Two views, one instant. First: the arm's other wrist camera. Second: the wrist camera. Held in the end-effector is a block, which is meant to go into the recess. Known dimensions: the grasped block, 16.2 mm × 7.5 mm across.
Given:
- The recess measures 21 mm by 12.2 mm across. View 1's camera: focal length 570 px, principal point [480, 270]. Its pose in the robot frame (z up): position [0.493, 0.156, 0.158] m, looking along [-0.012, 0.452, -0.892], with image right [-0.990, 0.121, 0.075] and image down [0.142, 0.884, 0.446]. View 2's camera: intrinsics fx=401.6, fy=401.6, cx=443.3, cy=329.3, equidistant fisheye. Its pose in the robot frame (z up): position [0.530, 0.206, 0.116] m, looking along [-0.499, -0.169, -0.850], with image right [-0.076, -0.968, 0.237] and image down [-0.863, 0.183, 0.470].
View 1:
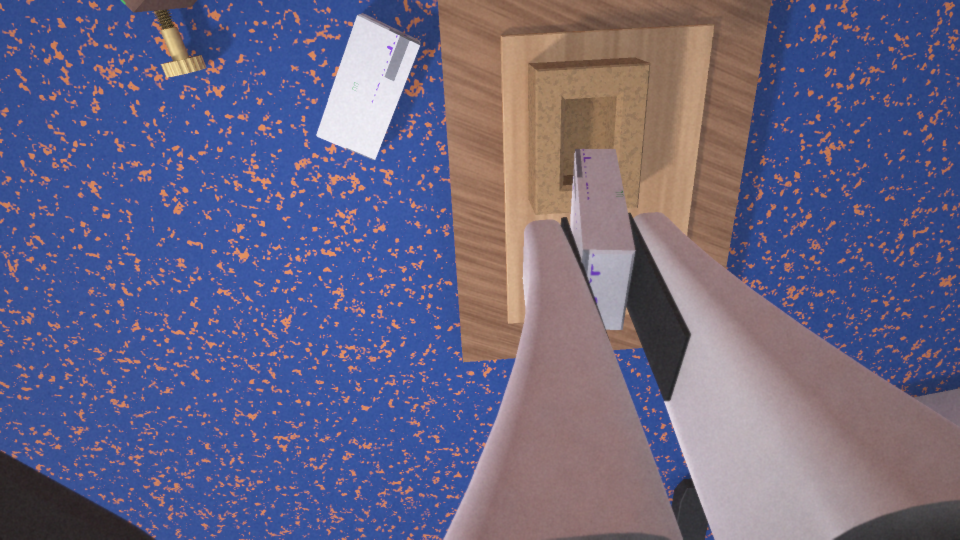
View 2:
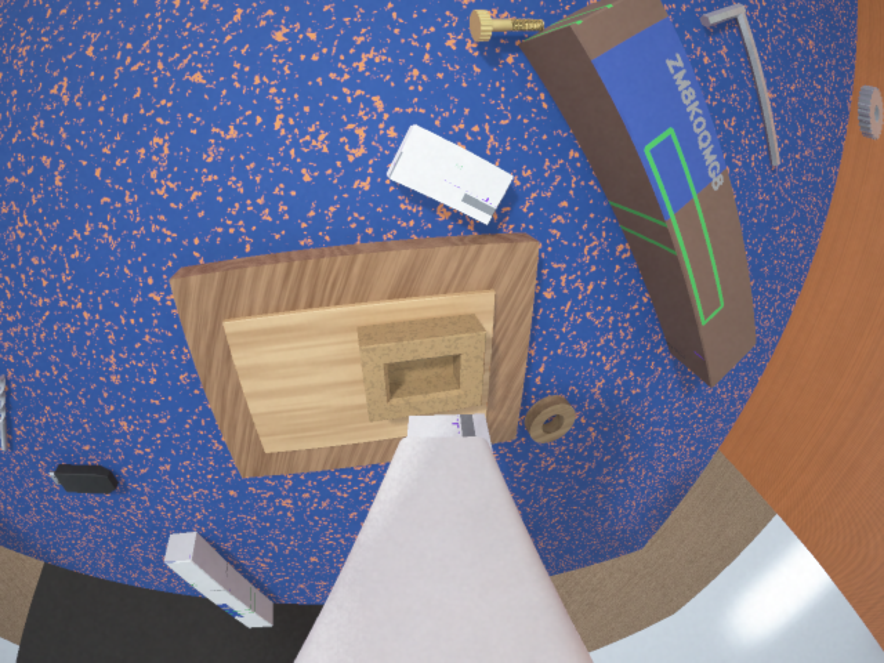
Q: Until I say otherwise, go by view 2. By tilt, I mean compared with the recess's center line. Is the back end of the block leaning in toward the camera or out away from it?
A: toward
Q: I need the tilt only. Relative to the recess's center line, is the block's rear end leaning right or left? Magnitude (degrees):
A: Left, 9.3 deg
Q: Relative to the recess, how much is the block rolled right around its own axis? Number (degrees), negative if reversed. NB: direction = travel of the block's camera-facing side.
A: 0.0
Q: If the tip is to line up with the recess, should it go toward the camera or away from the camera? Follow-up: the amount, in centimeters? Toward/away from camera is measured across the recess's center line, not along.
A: Away, 0.7 cm
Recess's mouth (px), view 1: [590, 143]
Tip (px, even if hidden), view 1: [591, 185]
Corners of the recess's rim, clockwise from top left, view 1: [566, 100], [618, 97], [612, 183], [564, 186]
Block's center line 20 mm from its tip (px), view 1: [598, 246]
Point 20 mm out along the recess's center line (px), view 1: [614, 167]
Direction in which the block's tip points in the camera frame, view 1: [0.09, -0.63, 0.77]
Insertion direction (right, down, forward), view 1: [-0.07, -0.45, 0.89]
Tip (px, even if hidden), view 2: [447, 428]
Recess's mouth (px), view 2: [425, 379]
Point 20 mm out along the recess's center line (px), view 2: [442, 426]
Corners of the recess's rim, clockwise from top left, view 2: [387, 366], [461, 356], [460, 391], [391, 401]
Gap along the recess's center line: 2.8 cm
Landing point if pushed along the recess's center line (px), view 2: [422, 360]
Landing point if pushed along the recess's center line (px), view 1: [562, 148]
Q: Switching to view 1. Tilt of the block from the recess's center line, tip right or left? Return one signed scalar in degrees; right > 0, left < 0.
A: +9.5
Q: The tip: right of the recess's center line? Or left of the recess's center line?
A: Left
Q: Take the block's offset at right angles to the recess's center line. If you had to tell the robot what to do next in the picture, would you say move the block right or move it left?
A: I'd say move it right.
